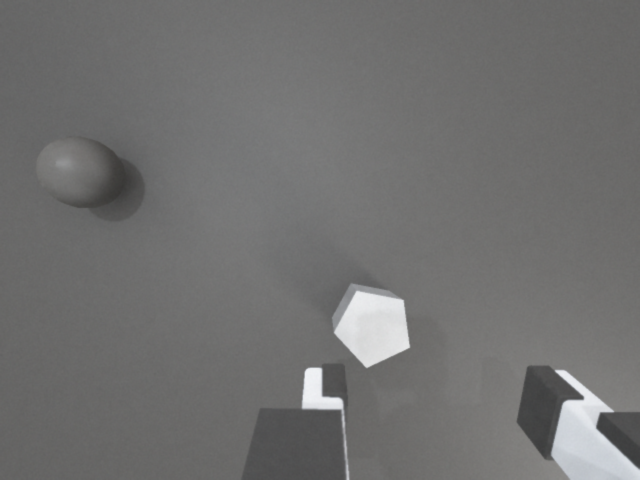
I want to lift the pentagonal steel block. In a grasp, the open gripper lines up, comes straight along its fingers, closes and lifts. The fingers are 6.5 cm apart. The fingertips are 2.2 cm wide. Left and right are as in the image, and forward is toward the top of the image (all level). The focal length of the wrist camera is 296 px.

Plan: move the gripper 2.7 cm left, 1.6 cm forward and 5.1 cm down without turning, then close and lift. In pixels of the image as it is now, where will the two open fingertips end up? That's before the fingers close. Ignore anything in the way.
(287, 315) and (406, 316)

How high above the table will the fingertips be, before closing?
0.8 cm

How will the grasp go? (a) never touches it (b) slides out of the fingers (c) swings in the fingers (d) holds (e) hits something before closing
d
